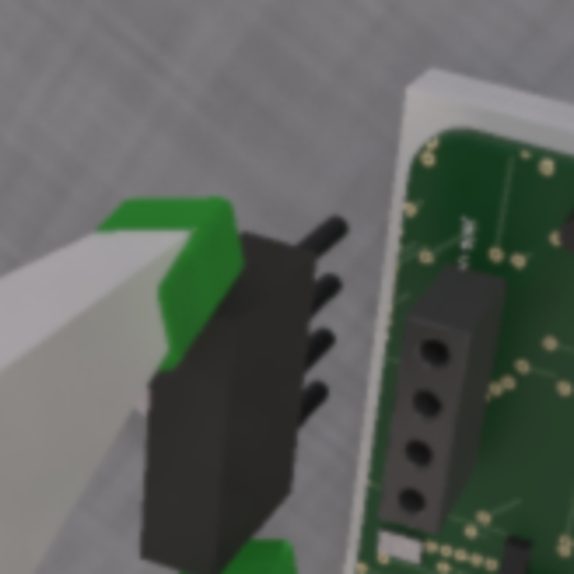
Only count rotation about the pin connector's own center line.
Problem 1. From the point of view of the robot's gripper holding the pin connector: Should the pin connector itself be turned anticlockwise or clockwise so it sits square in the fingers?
Anticlockwise
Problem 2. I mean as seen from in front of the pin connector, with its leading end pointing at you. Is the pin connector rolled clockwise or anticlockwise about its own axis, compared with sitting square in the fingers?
Anticlockwise
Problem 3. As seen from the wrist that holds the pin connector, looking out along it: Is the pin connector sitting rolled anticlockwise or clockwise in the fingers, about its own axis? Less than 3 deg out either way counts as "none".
Clockwise
